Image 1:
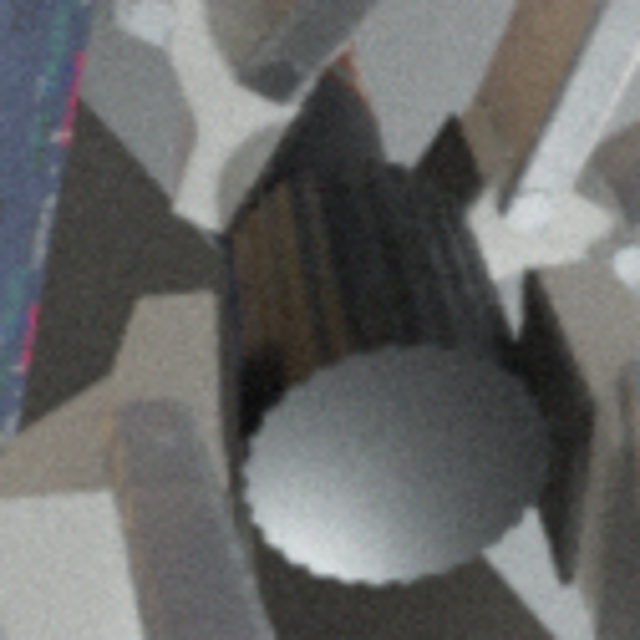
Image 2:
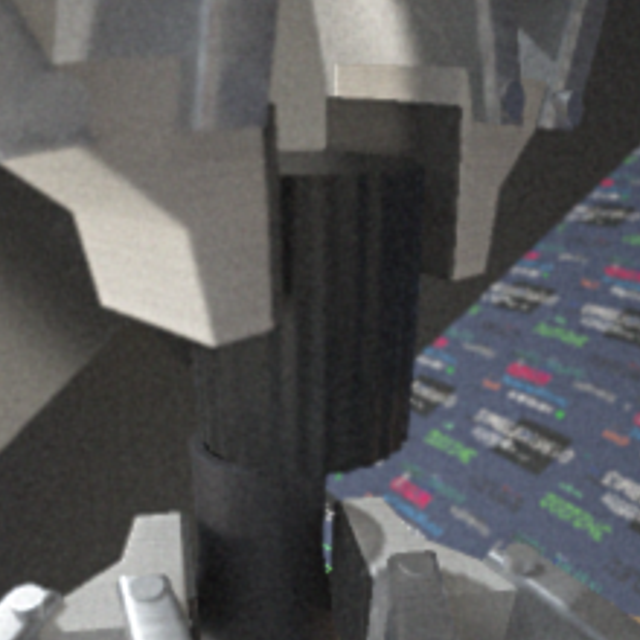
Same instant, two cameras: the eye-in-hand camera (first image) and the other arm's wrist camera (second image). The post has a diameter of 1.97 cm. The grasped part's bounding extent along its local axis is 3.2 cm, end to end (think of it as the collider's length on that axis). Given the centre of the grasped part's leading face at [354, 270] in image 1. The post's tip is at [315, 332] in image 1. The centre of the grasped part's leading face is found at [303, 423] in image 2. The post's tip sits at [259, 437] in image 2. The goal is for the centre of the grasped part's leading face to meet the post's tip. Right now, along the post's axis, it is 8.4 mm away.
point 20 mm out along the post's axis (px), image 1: [332, 444]
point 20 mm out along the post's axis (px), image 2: [255, 303]
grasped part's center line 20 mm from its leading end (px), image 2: [303, 263]
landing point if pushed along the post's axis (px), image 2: [302, 482]
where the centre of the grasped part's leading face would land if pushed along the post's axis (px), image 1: [345, 229]

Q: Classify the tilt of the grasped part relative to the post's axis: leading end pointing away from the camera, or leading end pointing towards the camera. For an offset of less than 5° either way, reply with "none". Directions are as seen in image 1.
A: none

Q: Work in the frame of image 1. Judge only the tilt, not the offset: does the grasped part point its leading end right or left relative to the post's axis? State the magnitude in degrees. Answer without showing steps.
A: 0.4° left

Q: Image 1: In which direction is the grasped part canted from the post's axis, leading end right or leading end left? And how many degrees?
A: 0.4° left

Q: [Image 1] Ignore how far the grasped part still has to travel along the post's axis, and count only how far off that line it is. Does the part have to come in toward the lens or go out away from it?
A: out

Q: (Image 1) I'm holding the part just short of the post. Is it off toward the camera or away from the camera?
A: It's off toward the camera.

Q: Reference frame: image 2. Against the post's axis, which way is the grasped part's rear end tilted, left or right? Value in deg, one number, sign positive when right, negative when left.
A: -0.1

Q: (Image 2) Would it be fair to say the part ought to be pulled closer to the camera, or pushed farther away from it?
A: pushed

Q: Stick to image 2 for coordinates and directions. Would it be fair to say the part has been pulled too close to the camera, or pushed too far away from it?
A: pulled

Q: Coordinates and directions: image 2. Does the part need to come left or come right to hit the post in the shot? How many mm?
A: Left, 5.9 mm

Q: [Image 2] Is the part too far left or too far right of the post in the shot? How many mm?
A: Right, 5.9 mm
